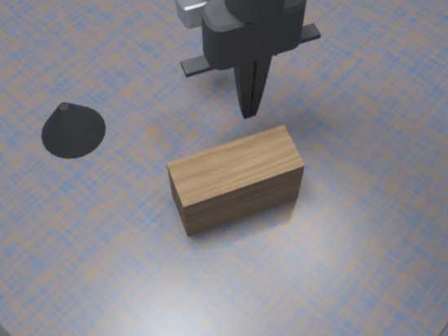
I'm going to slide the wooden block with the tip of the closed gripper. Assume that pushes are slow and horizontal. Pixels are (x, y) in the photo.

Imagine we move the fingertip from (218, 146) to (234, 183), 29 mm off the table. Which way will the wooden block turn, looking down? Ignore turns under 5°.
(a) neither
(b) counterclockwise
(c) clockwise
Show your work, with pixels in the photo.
In the photo, it goes mostly down.
The center of mass is at (235, 181).
The push's line passes through the center of mass.
Pushing down, through the center of mass, slides it with almost no turn.
Answer: a
